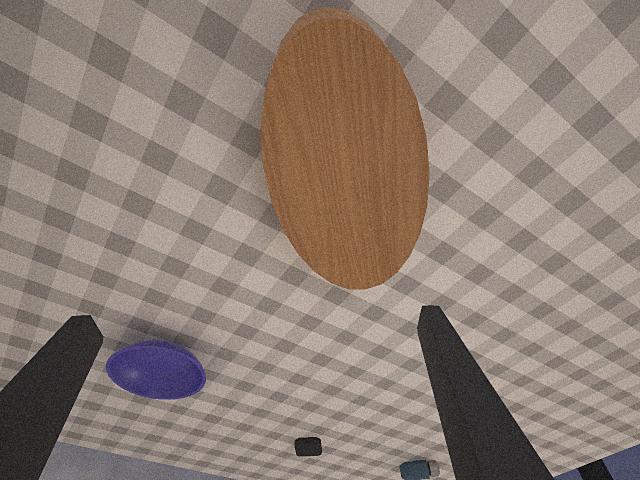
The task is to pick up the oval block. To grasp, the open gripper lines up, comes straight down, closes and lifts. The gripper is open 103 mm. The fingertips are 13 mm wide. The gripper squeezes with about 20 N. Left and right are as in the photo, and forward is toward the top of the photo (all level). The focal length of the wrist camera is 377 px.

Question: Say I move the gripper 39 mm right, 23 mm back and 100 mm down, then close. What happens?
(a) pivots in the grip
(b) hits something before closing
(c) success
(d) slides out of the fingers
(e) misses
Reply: c

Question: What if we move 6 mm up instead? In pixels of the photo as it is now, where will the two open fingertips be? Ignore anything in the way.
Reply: (88, 342) and (424, 332)

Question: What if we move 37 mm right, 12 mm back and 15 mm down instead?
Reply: (226, 312) and (501, 304)

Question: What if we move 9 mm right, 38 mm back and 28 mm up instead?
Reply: (132, 470) and (448, 459)

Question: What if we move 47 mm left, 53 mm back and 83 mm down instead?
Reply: (111, 270) and (290, 265)

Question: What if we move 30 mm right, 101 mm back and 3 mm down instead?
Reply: (236, 450) and (444, 443)

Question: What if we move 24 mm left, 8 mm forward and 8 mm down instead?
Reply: (20, 292) and (342, 283)

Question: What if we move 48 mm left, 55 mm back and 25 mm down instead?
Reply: (60, 360) and (284, 354)

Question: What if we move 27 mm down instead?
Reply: (128, 267) and (402, 260)
